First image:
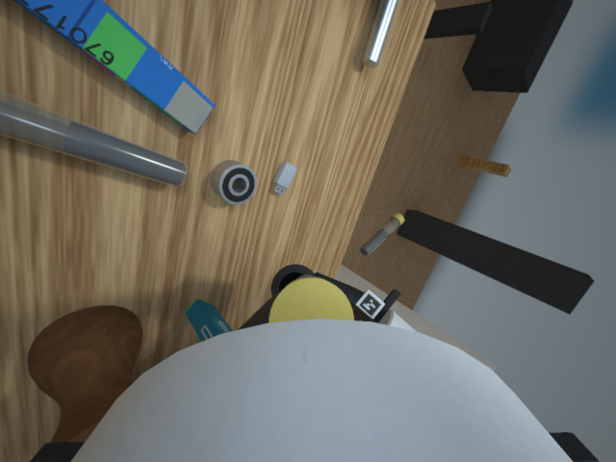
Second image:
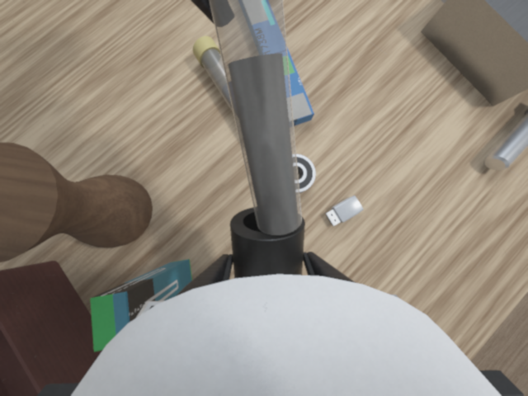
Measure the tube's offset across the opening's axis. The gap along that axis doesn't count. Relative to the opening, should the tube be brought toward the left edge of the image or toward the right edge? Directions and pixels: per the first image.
It should be brought toward the left edge.
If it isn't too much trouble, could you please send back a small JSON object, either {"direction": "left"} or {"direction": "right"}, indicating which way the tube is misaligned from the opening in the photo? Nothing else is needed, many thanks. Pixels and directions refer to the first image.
{"direction": "right"}
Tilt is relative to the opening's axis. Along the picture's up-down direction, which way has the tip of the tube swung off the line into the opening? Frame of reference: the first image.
Upward
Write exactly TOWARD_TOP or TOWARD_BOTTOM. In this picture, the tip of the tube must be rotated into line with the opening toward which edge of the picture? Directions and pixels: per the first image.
TOWARD_BOTTOM
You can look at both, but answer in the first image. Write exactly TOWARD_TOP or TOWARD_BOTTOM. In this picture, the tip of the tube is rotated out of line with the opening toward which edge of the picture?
TOWARD_TOP
